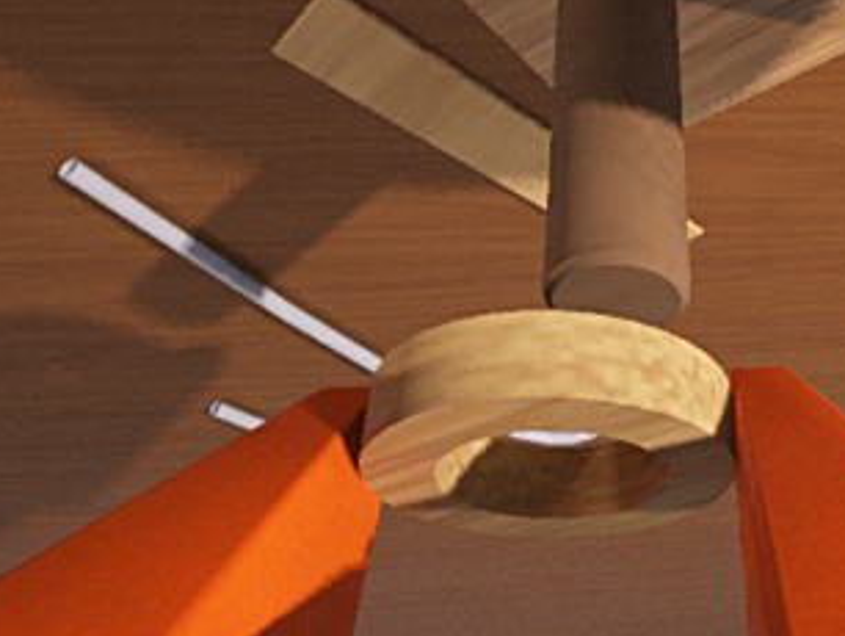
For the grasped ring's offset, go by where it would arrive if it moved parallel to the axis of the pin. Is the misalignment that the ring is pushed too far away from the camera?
Yes
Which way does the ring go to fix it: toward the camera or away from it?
Toward the camera, 3 mm.
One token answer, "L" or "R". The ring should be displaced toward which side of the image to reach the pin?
R
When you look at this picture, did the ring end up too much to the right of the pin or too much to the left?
left
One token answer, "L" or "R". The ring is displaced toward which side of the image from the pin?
L
